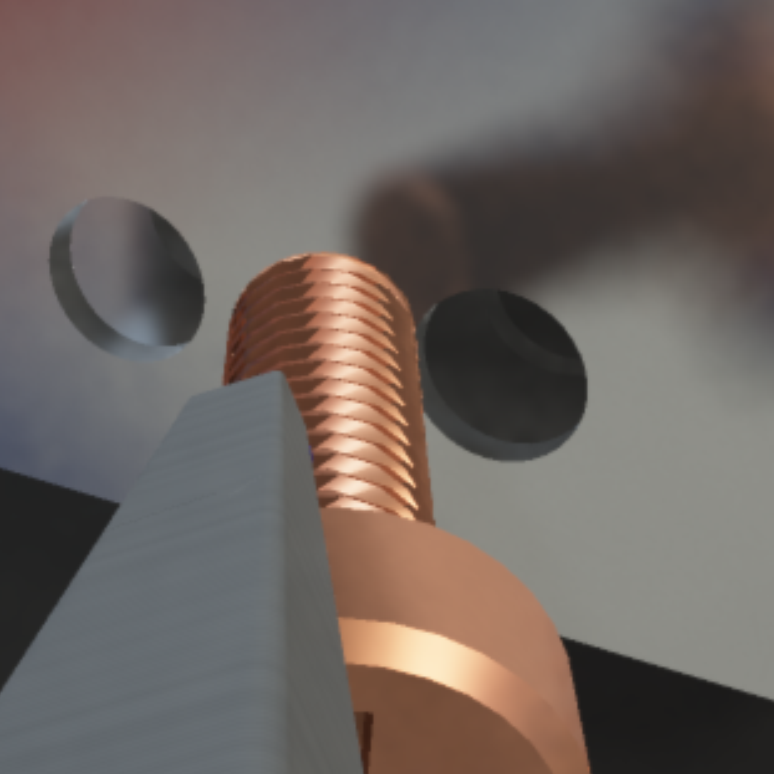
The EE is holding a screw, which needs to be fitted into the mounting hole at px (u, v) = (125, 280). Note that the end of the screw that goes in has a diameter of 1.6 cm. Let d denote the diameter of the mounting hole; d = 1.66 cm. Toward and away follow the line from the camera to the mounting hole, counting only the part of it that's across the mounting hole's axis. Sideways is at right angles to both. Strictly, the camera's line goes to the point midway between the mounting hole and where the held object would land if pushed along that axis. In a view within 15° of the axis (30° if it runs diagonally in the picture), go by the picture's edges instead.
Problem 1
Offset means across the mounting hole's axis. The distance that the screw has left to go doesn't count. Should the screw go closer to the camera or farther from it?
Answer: Farther
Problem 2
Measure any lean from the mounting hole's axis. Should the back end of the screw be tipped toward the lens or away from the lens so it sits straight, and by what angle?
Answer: Away from the lens, 16°
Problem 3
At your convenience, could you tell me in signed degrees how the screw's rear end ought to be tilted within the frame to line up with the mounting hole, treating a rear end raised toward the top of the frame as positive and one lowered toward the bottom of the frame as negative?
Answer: +19°
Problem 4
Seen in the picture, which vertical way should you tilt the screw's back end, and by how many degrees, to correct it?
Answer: Up, 19°
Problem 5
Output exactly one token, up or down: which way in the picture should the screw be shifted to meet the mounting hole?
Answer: up
